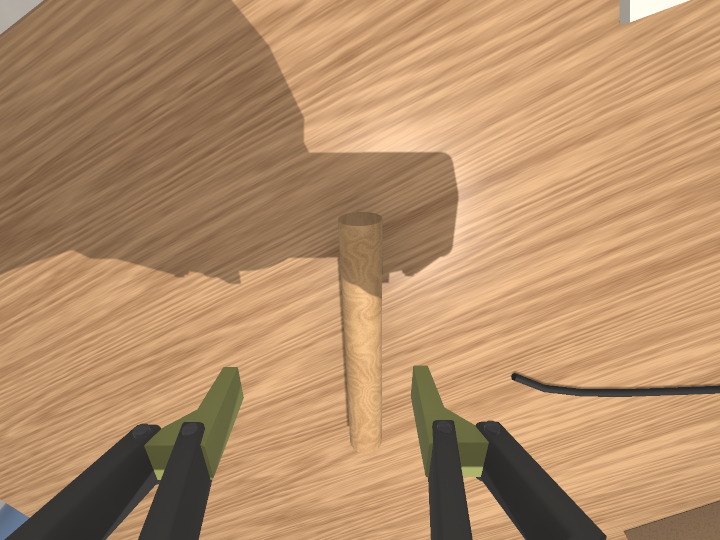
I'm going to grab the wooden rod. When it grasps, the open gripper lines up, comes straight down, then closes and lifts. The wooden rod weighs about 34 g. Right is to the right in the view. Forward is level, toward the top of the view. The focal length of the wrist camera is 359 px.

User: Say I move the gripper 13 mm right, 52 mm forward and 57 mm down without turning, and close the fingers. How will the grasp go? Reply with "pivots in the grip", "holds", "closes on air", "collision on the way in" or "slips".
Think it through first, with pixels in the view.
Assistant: Open fingertips: (286, 214) and (430, 214)
Their height above the table: 12 mm
Way in: clear.
The fingers overlap it by 10 mm from their tips.
Width at the pads: 21 mm
Once gripped, the pads press on it about 5° from head-on.
Weight: about 34 g
Center of mass: (363, 347), 77 mm horizontally from the middle of where it's gripped
The pads can hold that.
Answer: holds

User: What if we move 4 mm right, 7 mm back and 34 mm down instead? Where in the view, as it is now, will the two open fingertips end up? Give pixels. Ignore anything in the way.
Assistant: (269, 344) and (408, 343)

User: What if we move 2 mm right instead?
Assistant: (245, 383) and (416, 381)

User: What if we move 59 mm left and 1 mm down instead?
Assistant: (97, 381) and (267, 380)

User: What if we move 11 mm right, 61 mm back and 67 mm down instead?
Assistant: (301, 378) and (407, 377)

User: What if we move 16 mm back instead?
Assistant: (246, 411) and (409, 409)

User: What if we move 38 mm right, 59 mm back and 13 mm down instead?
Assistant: (339, 451) and (474, 450)
